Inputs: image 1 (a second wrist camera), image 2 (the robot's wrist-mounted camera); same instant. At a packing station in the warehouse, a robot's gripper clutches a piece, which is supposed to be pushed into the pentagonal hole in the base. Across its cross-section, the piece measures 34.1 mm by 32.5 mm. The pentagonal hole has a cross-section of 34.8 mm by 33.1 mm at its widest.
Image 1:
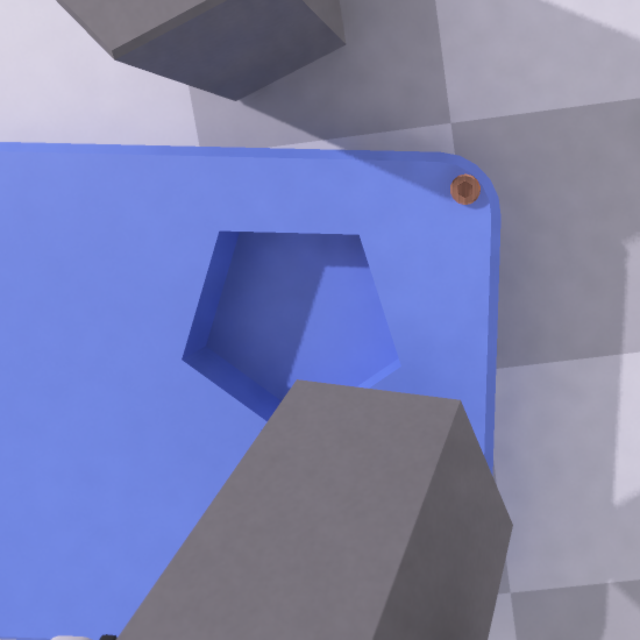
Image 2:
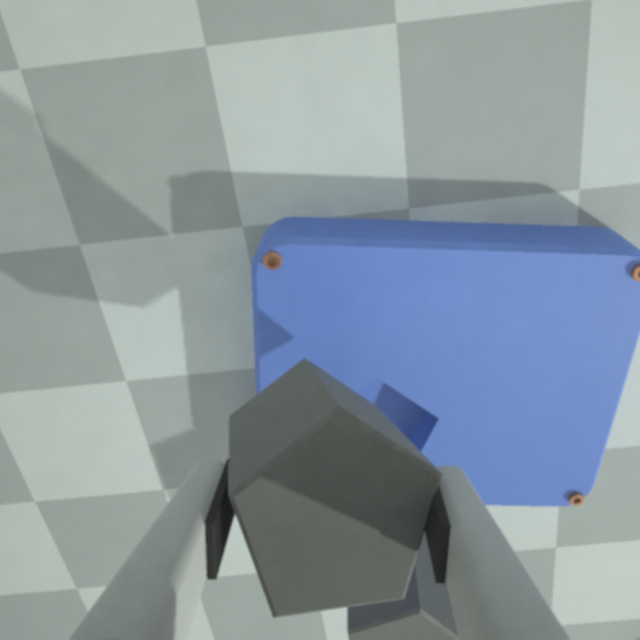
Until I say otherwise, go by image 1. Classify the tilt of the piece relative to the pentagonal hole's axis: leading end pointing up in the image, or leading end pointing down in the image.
up
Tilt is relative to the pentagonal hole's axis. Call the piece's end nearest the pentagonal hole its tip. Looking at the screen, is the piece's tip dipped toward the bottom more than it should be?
No
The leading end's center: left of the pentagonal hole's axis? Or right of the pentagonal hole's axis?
right
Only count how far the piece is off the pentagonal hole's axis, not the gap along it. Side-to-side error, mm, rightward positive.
18 mm
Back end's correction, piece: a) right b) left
a
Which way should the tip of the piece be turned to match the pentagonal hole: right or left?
Left
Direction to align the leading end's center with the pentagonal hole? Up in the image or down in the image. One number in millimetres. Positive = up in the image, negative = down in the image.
16
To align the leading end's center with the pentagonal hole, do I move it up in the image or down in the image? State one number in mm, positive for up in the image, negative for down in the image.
16
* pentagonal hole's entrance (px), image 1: [290, 327]
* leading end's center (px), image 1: [388, 471]
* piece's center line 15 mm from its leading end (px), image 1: [348, 562]
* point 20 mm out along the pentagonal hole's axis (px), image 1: [249, 357]
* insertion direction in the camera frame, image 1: [0.03, -0.16, 0.99]
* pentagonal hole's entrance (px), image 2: [374, 433]
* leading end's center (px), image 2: [304, 433]
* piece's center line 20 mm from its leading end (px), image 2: [318, 466]
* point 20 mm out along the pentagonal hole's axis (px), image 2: [378, 489]
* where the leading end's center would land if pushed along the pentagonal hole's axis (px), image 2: [309, 385]
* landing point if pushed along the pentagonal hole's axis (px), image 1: [404, 426]
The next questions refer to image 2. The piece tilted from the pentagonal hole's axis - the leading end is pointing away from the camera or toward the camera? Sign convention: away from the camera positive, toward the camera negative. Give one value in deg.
22
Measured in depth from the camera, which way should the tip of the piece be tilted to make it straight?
Toward the camera
